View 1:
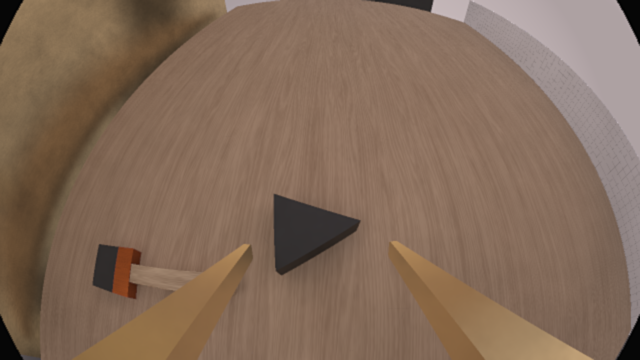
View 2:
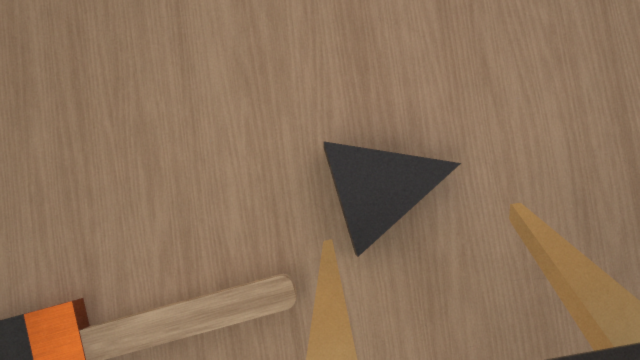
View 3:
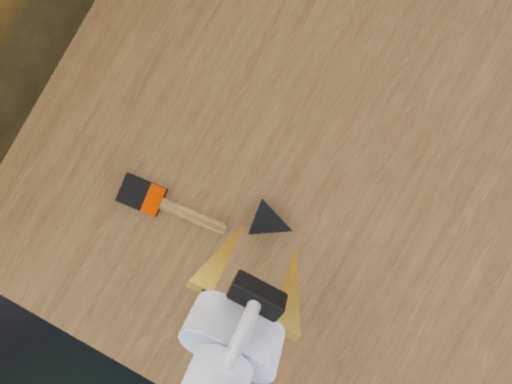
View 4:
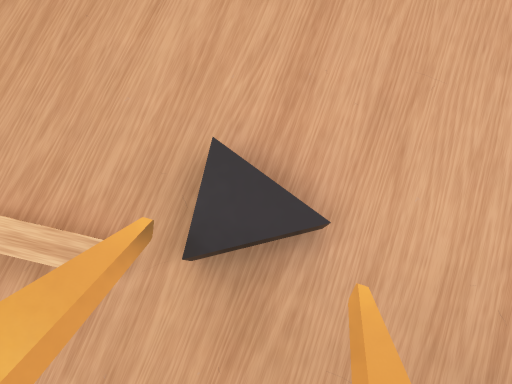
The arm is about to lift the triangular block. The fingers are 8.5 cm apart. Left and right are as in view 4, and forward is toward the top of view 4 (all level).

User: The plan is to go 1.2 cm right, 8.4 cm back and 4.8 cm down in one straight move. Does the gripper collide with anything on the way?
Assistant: Yes.
